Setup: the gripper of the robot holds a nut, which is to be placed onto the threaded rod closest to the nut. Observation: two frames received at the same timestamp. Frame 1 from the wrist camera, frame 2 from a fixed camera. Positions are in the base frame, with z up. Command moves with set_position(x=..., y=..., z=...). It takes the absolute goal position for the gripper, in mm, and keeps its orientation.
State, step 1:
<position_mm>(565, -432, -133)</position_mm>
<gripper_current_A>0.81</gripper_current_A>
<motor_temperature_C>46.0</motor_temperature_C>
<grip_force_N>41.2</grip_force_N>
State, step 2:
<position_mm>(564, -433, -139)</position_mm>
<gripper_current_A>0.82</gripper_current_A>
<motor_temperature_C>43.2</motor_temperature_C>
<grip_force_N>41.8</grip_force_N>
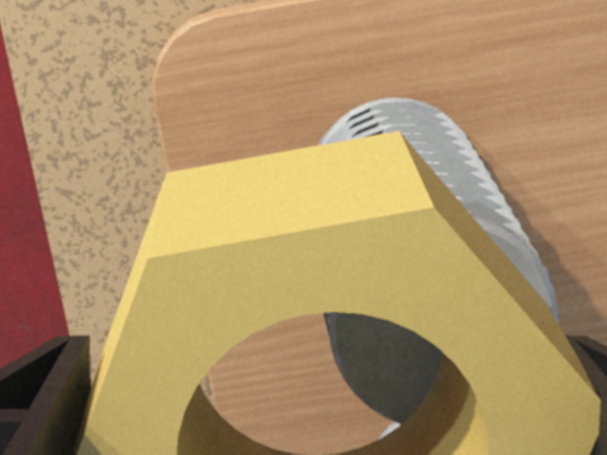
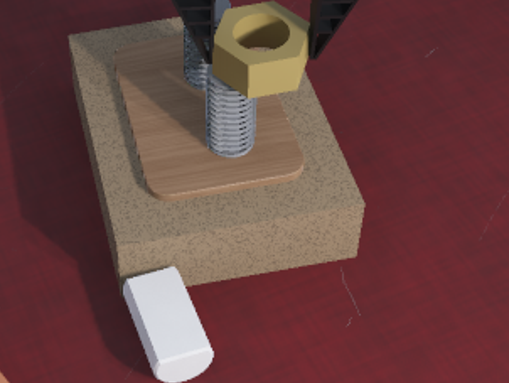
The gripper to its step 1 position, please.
set_position(x=565, y=-432, z=-133)

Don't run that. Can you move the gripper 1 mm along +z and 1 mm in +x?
set_position(x=565, y=-433, z=-138)

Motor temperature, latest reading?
43.2 C

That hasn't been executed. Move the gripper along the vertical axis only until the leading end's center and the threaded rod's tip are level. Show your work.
Now at (564, -433, -139)
Move by (0, 0, -3)
x: 564 + 0 = 564
y: -433 + 0 = -433
z: -139 - 3 = -142
Answer: set_position(x=564, y=-433, z=-142)
